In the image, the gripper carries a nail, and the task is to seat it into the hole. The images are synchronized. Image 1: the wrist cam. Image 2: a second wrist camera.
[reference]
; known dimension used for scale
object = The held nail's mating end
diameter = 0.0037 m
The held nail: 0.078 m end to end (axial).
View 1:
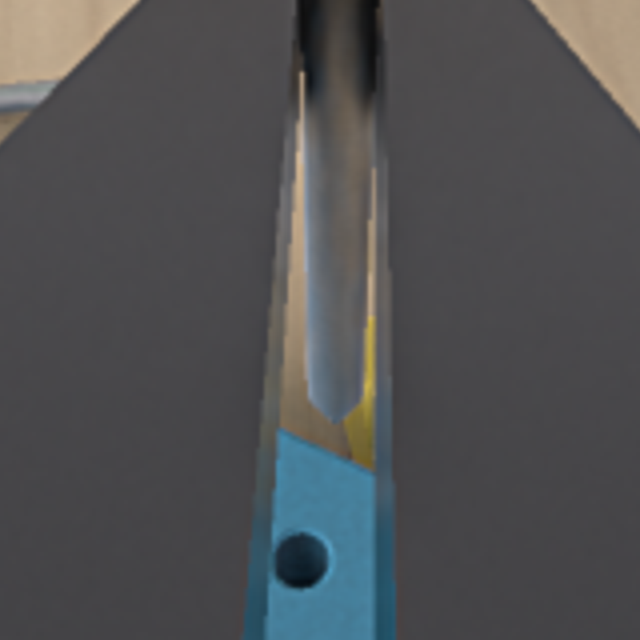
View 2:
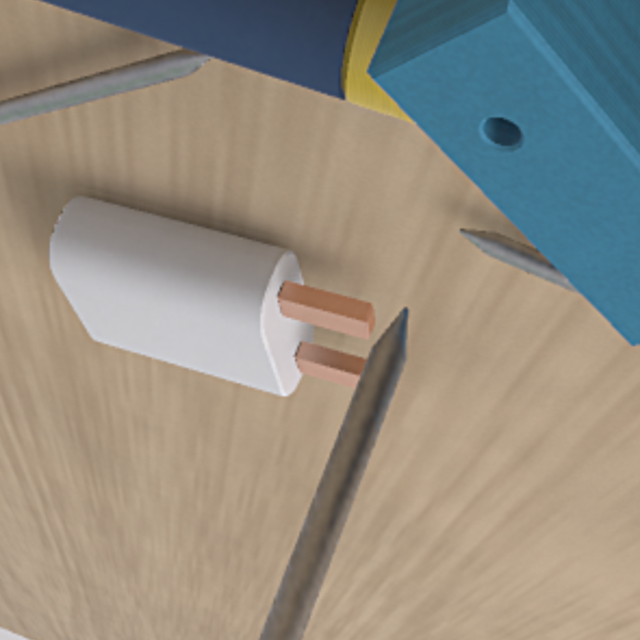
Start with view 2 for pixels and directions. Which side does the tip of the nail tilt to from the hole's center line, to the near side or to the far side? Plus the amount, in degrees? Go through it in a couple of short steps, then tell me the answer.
If it were straight, the nail would be seen about 62° from end-on
It's seen about 58° from end-on
Its back end leans 62 - 58 = 4° to the near side, so its tip points to the far side
So: 4° to the far side
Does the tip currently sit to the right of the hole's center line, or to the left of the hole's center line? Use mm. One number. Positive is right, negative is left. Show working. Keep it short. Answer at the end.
Tip at [406, 309], hole at [501, 134]
Gap along the axis ≈ 21.8 mm
Pushed straight in, it lands at [480, 129]
Its miss has a component of 21.6 px left
Scale that way ≈ 9.68 px/mm
Offset = 21.6 / 9.68 = 2.2 mm
So: -2.2
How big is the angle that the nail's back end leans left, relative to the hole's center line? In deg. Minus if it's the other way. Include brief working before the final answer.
Tip at [406, 309]
30 mm back along its center line: [303, 577]
If it were straight, that would be at [295, 580]
The difference has a component of 7.4 px right
At about 10.68 px/mm, that's 7.4 / 10.68 = 0.7 mm
Its back end leans asin(0.7 / 30) = 1° that way, so its tip points left
So: -1
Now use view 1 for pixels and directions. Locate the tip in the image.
[335, 419]
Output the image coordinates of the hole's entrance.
[301, 558]
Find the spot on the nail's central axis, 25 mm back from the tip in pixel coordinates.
[337, 255]
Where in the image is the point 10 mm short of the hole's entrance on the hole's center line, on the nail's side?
[302, 503]
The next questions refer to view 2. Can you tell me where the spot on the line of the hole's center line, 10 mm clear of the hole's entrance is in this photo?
[468, 215]
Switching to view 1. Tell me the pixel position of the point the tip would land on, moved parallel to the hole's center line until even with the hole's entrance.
[330, 548]
